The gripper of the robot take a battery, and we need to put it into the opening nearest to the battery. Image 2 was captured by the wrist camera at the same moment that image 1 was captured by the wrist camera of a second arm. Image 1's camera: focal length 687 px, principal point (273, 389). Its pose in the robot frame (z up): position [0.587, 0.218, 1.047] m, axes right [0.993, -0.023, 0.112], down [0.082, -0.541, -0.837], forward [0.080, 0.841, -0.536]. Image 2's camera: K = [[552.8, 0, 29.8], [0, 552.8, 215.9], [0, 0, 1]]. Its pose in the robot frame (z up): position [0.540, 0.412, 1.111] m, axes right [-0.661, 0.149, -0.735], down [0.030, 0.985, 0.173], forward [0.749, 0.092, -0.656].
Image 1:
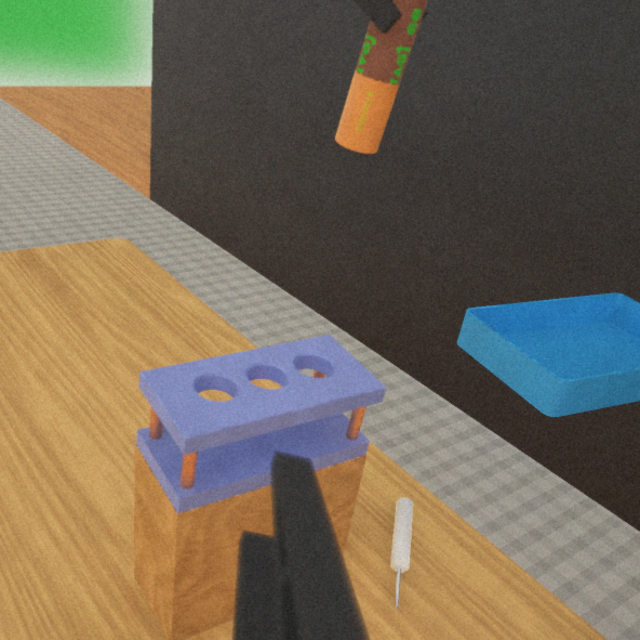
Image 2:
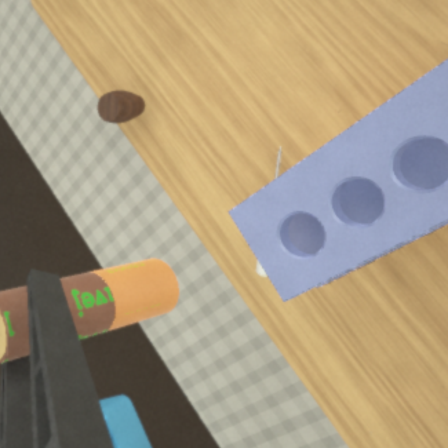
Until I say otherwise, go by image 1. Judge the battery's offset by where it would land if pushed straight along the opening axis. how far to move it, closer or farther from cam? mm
closer, 1 mm
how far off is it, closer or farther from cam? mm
farther, 1 mm
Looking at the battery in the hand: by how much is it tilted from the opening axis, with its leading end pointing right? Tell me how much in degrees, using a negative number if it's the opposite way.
-5.4
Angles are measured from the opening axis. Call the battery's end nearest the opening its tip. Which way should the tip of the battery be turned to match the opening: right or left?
Right
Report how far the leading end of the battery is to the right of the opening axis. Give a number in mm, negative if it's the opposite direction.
-3
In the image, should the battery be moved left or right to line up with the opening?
Right
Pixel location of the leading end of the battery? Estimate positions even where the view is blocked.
(355, 145)
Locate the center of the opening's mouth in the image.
(314, 364)
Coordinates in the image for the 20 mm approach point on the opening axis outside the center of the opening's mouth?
(324, 321)
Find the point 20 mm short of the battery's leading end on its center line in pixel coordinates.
(376, 81)
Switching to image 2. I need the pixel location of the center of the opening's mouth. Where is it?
(300, 235)
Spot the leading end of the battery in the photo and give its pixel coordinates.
(158, 285)
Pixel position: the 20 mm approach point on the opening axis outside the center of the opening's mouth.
(273, 243)
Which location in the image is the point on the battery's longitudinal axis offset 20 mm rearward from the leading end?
(99, 301)
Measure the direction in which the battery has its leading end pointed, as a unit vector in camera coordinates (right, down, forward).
[0.83, -0.11, 0.55]
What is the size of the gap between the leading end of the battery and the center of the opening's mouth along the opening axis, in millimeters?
85
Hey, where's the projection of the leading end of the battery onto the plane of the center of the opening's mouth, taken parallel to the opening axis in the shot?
(308, 240)
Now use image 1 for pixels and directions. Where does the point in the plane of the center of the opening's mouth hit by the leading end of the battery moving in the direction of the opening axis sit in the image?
(308, 361)
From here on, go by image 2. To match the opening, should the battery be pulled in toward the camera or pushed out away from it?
Pushed out
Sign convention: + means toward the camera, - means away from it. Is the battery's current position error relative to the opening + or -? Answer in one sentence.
The error is +.
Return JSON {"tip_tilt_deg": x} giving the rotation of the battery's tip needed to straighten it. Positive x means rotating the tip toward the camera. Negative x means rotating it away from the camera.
{"tip_tilt_deg": -5.3}
